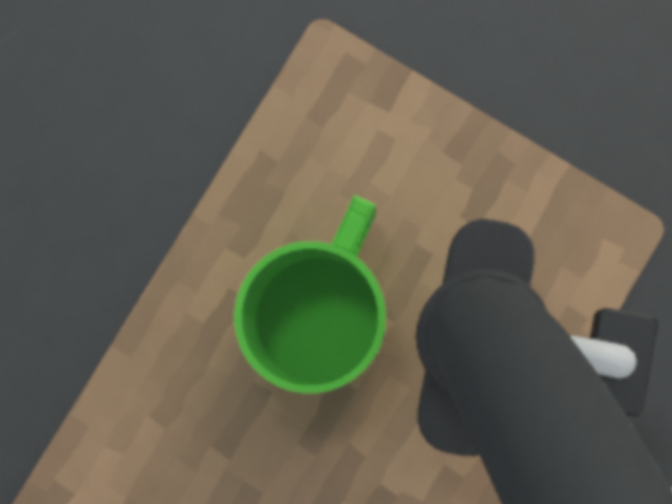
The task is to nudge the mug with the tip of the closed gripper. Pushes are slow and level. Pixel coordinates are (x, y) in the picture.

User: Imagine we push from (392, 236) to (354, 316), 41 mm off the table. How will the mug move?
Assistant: It slides, and turns clockwise by about 25° (seen from above).
